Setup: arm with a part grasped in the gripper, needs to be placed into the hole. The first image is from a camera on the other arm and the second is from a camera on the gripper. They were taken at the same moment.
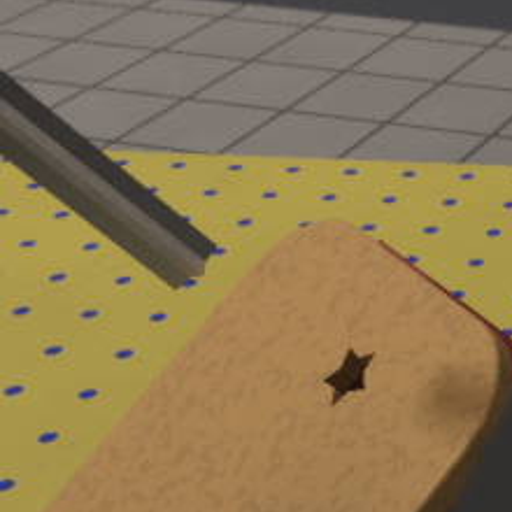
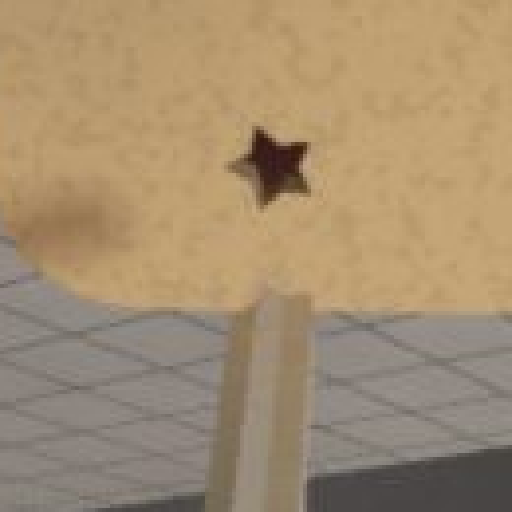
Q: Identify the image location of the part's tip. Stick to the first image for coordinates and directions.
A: (193, 265)

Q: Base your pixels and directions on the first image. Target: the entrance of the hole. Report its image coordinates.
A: (349, 375)

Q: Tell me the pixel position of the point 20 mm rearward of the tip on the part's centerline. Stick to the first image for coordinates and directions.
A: (98, 188)

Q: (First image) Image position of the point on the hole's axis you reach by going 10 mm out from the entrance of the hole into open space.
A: (307, 345)

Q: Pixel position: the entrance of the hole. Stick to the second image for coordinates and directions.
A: (272, 168)

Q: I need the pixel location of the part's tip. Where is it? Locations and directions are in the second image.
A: (277, 316)

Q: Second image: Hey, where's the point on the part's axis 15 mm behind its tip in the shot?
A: (268, 407)

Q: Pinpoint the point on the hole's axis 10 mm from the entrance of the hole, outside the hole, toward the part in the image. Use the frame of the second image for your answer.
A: (263, 208)

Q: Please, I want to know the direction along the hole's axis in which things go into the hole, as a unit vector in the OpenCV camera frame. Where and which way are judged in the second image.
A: [0.04, -0.63, 0.77]

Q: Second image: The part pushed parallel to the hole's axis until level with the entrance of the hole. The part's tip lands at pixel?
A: (305, 165)

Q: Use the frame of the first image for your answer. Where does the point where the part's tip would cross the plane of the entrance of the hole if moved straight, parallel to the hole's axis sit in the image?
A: (336, 367)

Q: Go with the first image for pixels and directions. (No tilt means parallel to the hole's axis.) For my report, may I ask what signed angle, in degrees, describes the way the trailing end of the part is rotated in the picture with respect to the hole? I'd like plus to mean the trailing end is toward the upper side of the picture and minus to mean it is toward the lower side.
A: +2.3°

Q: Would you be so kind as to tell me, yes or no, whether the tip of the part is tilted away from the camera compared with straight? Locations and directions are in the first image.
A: No

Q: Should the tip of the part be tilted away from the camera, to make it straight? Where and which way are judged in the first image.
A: Yes

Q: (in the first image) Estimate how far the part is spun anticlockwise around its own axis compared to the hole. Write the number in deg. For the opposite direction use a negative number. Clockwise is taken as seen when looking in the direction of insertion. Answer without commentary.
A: -0.6

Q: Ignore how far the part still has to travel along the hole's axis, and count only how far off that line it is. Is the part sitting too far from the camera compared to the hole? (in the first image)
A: Yes

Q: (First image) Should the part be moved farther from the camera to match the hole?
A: No

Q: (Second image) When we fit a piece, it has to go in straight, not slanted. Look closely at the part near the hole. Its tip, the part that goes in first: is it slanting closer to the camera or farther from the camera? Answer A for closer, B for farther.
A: A
